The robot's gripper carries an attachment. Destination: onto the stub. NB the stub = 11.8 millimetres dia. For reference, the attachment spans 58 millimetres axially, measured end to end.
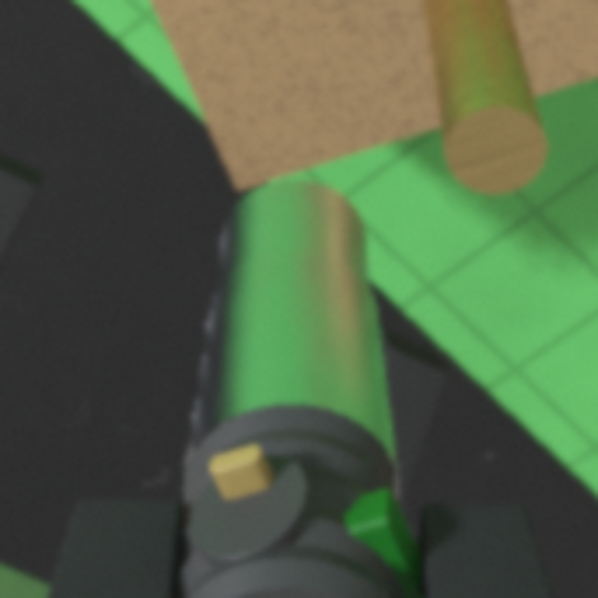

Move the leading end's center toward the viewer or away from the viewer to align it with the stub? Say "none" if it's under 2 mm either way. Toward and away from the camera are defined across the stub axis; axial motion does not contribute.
toward

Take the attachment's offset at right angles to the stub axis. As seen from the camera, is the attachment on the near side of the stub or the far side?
far
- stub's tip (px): [496, 150]
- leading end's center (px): [294, 239]
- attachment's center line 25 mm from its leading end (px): [292, 388]
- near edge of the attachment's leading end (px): [287, 178]
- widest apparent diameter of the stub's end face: 101 px
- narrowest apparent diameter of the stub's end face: 86 px
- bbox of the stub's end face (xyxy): [445, 106, 546, 193]
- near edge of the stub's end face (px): [493, 107]
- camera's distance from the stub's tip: 17.8 cm
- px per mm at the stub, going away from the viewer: 7.4
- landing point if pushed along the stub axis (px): [294, 238]
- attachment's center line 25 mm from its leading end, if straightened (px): [292, 388]
